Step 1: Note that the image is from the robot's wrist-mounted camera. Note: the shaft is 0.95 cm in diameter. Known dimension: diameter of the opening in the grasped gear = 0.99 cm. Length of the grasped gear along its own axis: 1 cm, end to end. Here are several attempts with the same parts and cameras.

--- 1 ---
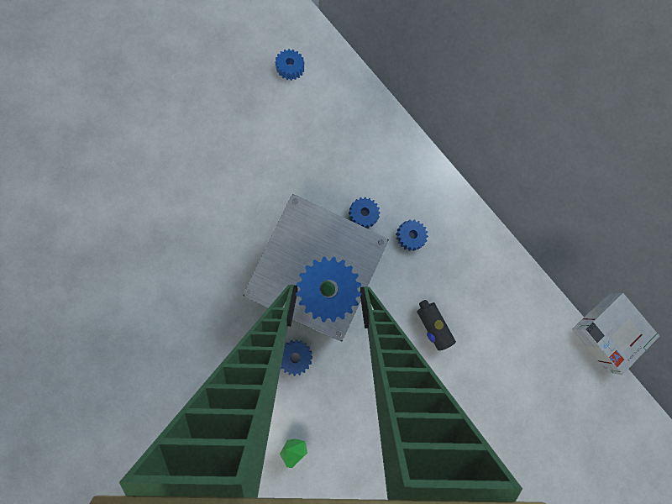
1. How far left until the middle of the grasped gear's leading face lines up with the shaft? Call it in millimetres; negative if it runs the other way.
0
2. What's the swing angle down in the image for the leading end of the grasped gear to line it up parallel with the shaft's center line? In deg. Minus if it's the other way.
0
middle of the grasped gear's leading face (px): (328, 288)
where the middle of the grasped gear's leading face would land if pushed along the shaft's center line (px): (327, 286)

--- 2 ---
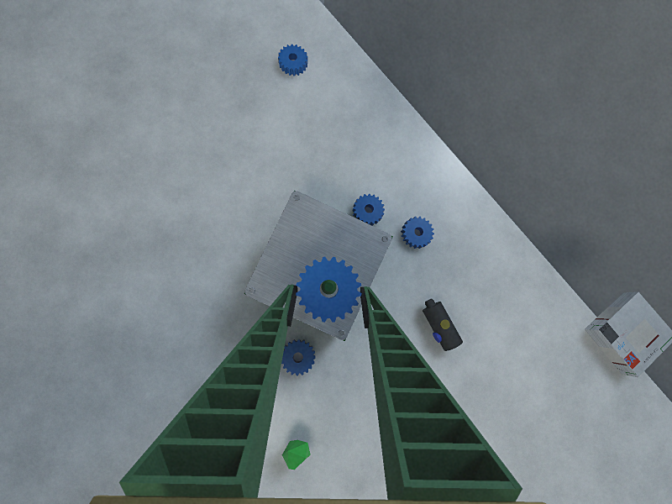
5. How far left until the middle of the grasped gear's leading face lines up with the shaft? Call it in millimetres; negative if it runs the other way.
0
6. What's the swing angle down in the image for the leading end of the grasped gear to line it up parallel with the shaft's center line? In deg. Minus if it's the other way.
0
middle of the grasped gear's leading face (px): (328, 288)
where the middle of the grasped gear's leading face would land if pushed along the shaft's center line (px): (328, 286)

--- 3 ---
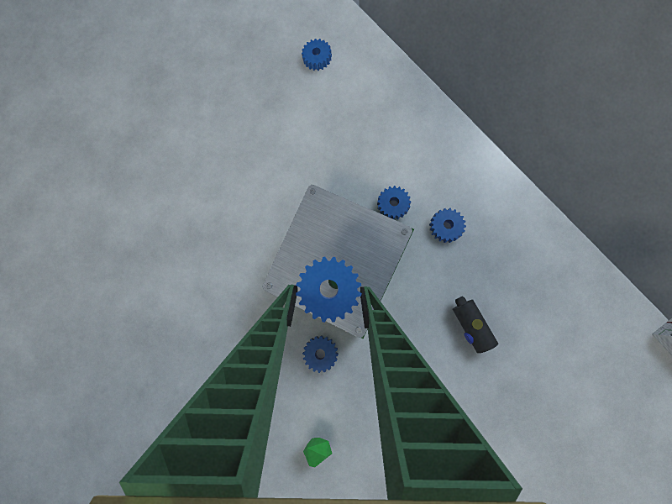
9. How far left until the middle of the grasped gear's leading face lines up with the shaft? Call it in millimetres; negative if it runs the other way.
-2
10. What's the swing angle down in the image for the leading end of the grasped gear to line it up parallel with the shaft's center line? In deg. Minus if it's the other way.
0
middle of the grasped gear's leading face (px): (328, 288)
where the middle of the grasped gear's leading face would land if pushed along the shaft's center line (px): (332, 287)

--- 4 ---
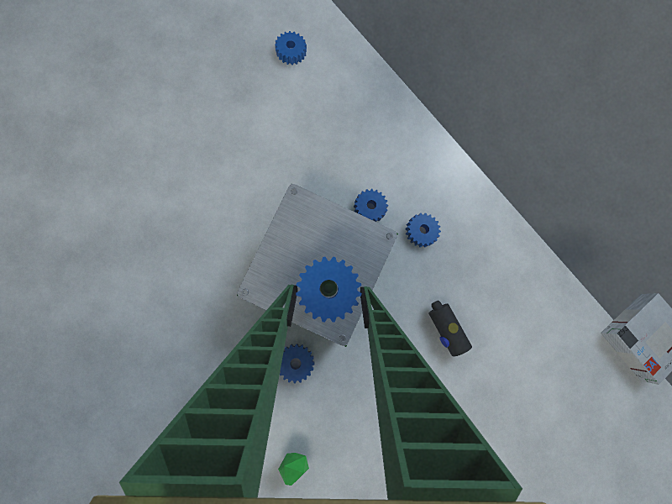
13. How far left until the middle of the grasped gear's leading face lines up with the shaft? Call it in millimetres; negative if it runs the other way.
0
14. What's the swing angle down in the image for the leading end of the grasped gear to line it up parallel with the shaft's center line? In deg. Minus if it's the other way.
0
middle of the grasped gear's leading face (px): (328, 288)
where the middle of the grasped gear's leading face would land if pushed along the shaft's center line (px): (328, 288)

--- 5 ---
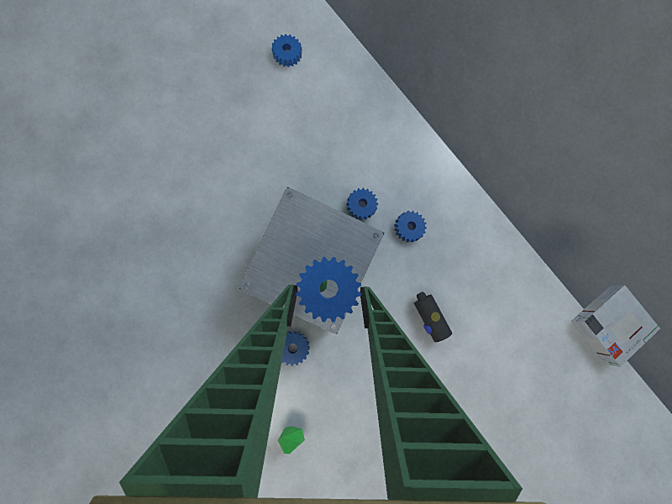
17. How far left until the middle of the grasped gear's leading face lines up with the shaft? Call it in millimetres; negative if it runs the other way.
6
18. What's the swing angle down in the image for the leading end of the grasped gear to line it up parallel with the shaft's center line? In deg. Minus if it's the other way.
-3
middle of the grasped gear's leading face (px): (328, 288)
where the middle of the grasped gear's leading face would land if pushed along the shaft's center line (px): (328, 284)
